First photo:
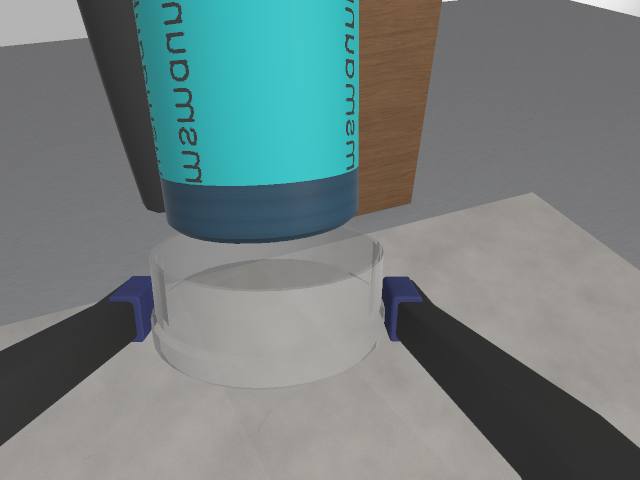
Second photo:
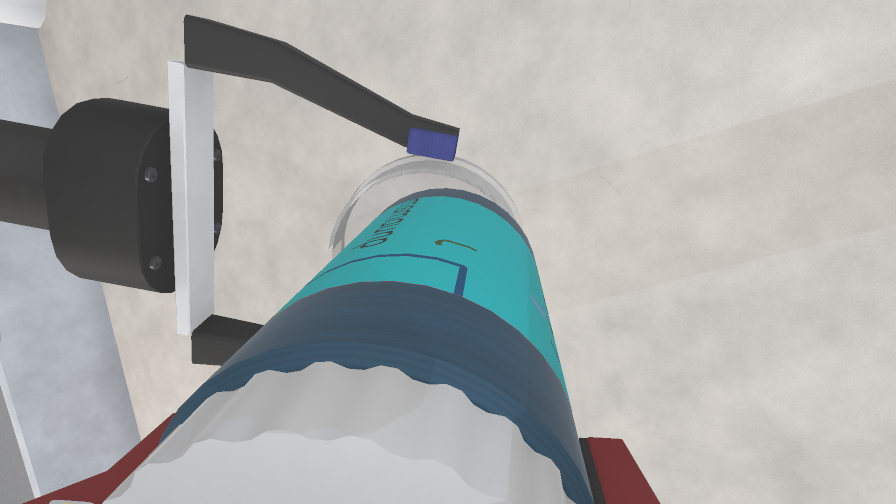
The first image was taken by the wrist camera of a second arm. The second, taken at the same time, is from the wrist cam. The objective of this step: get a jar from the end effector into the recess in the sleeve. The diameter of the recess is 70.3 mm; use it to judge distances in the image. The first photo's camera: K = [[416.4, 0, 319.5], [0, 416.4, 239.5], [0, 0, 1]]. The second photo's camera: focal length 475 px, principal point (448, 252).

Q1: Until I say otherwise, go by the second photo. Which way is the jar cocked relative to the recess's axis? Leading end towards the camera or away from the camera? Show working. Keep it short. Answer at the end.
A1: Leading end at (445, 275)
50 mm back along its center line: (425, 344)
If it were straight, that would be at (432, 353)
The difference has a component of 6.8 px towards the camera
At about 3.43 px/mm, that's 6.8 / 3.43 = 2.0 mm
Its back end leans asin(2.0 / 50) = 2° that way, so its leading end points away from the camera
Final answer: away
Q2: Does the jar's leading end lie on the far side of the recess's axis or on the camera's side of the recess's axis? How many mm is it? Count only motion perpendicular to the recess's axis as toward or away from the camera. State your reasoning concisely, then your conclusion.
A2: The second photo: leading end at (445, 275), recess at (425, 267)
The first photo: leading end at (265, 214), recess at (270, 245)
Let g be the gap along the axis, d the offset away from the second photo's camera, and s the offset to the right in the second photo
s ≈ 7.8 mm
In the second photo it looks 0.7 mm out along the axis: 0.39 g + 0.92 d - 0.05 s = 0.7
In the first photo it looks 10.6 mm out along the axis: 0.95 g - 0.04 d + 0.3 s = 10.6
Solving: g = 8.6 mm, d = -2.5 mm
Final answer: camera's side, 2.5 mm
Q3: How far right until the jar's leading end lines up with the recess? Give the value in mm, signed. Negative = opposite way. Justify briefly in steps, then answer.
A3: Leading end at (445, 275), recess at (425, 267)
Gap along the axis ≈ 8.5 mm
Pushed straight in, it lands at (447, 266)
Its miss has a component of 21.0 px right
Scale that way ≈ 2.71 px/mm
Offset = 21.0 / 2.71 = 7.7 mm
Final answer: -7.7
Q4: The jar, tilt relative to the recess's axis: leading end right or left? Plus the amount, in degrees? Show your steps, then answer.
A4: Leading end at (445, 275)
50 mm back along its center line: (425, 344)
If it were straight, that would be at (432, 353)
The difference has a component of 8.4 px left
At about 3.97 px/mm, that's 8.4 / 3.97 = 2.1 mm
Its back end leans asin(2.1 / 50) = 2° that way, so its leading end points right
Final answer: right, 2 deg
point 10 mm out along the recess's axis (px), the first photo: (269, 215)
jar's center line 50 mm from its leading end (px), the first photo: (253, 52)
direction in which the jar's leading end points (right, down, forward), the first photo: [0.03, 0.94, 0.33]
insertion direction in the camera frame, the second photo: [0.06, -0.35, 0.94]
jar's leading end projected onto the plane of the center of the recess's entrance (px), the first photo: (266, 238)
